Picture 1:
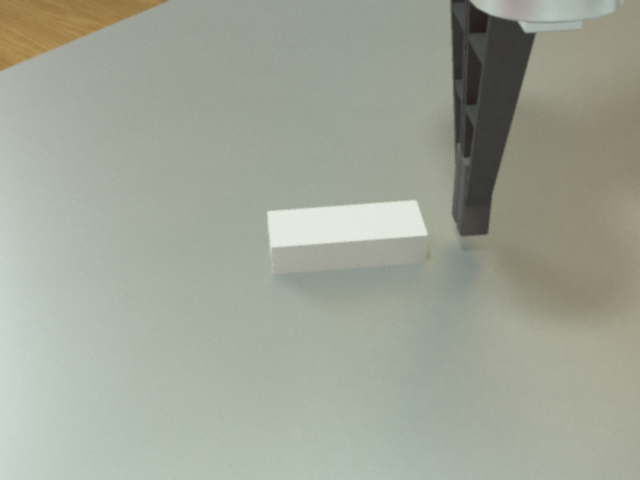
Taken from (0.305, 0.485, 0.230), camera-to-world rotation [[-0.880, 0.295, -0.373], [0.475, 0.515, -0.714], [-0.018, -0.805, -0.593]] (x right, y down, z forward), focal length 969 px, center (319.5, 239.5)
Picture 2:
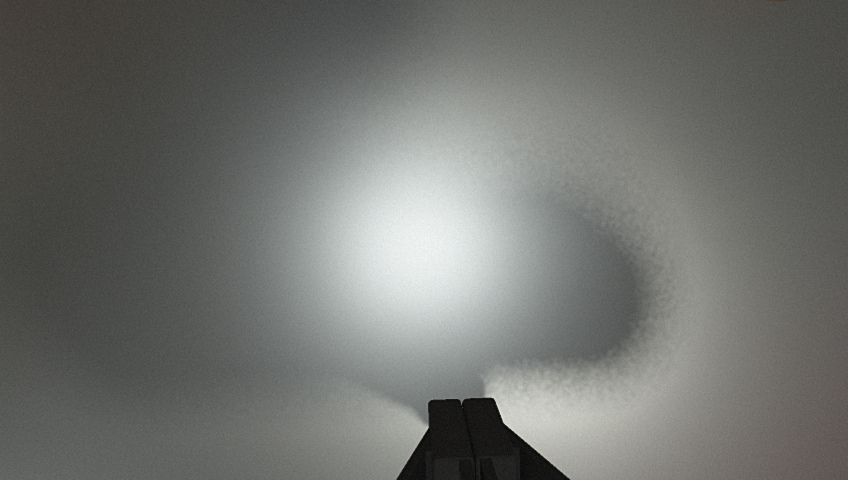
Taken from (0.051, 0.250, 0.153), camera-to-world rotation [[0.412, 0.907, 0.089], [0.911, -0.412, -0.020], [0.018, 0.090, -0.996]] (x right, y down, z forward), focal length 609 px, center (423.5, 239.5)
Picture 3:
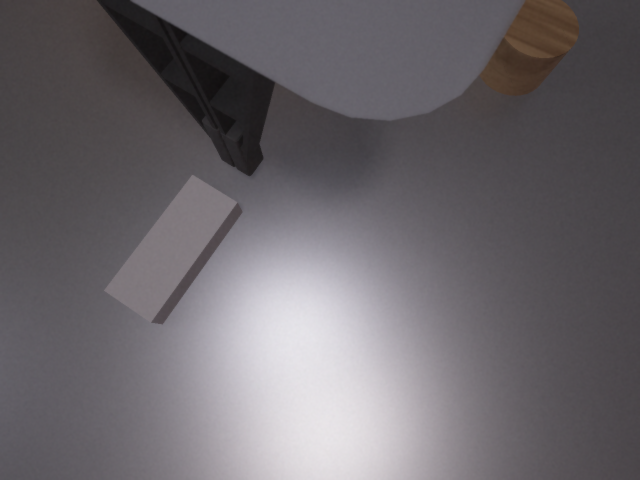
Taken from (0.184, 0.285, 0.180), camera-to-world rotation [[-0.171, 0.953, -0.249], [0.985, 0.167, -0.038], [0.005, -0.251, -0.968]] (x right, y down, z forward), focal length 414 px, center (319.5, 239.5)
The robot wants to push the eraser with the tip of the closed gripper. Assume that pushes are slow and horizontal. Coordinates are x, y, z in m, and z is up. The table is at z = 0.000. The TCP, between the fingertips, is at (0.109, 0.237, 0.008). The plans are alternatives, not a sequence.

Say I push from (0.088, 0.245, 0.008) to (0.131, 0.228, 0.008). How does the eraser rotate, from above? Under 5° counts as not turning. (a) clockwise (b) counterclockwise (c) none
c

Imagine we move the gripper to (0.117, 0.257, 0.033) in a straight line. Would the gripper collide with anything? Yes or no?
No

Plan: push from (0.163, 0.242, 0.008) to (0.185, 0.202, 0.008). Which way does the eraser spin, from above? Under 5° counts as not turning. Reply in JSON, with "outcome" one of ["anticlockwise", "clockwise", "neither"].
{"outcome": "clockwise"}
